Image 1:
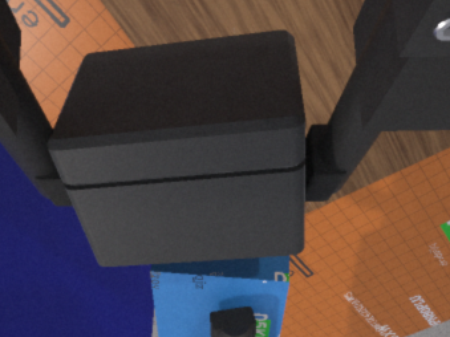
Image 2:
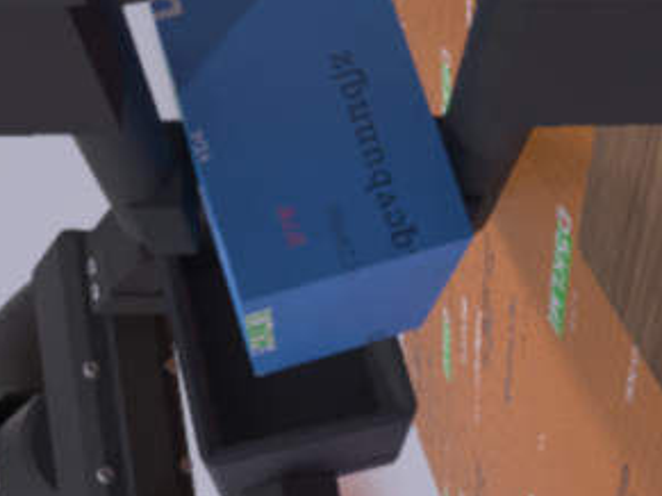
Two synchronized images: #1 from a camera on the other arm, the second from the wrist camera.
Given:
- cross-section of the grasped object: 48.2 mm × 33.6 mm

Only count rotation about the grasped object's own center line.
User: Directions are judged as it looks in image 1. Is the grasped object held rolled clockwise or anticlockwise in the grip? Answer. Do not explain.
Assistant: clockwise
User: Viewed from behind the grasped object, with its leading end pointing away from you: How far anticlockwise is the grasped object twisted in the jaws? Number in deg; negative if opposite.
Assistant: 15.6
